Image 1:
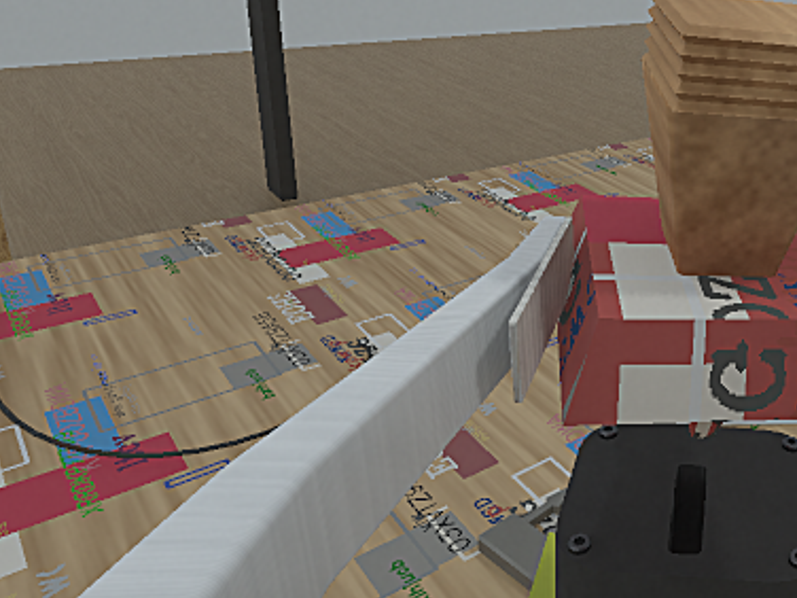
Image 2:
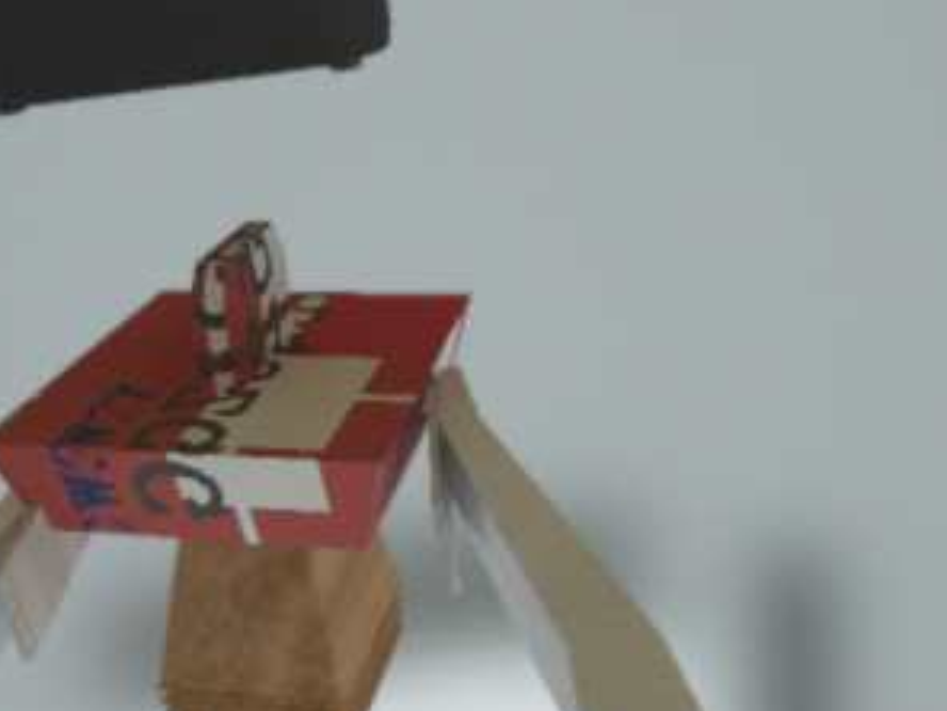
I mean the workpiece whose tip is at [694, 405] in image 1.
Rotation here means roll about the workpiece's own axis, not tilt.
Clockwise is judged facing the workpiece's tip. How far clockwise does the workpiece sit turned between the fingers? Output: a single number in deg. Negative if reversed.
14
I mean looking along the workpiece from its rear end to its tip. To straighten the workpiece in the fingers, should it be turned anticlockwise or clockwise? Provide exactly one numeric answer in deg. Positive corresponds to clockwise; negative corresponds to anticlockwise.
14
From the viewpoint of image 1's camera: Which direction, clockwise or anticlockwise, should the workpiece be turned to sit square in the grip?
Clockwise
